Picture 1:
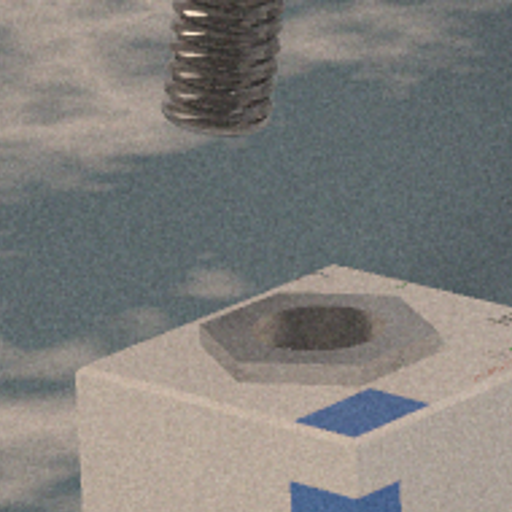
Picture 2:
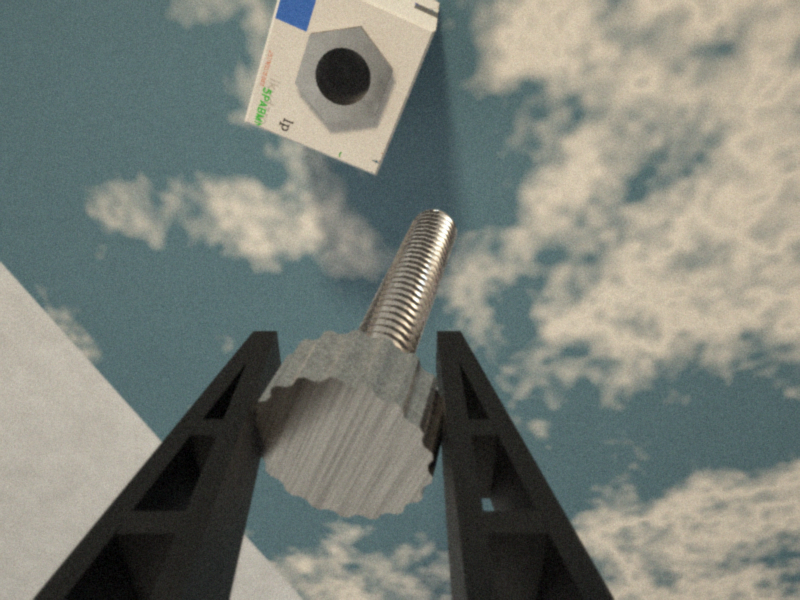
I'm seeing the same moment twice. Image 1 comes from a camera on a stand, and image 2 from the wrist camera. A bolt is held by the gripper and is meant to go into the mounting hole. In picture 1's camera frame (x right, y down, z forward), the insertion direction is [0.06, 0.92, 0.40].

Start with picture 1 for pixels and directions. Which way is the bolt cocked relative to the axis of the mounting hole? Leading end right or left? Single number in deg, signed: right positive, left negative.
-9

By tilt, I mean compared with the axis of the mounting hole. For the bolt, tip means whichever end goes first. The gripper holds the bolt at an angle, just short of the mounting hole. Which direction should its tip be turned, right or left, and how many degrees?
Right, 9 degrees

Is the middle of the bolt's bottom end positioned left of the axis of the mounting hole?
yes

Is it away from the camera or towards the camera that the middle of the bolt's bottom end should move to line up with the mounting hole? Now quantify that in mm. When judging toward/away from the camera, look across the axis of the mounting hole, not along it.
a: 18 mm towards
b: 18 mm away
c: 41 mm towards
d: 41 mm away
c

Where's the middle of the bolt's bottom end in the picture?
[215, 118]

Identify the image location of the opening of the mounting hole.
[318, 328]

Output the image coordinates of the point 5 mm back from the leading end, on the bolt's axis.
[220, 73]

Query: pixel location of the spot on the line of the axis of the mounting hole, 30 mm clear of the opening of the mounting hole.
[308, 35]

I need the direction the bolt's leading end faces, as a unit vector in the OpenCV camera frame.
[-0.09, 0.89, 0.45]

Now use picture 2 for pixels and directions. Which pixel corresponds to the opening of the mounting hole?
[343, 77]

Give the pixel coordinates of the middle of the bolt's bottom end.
[434, 229]

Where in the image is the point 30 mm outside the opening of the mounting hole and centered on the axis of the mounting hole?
[320, 110]

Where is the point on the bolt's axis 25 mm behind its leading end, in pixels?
[414, 277]

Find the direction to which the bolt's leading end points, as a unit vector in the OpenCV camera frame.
[0.23, -0.51, 0.83]

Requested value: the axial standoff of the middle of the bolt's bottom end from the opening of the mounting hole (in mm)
9

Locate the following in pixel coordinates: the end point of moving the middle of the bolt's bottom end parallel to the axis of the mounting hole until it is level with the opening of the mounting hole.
[435, 214]

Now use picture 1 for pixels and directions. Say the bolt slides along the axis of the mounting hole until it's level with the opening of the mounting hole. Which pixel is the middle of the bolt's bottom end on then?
[219, 203]

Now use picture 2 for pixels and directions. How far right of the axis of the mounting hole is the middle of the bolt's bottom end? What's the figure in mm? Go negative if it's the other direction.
+31
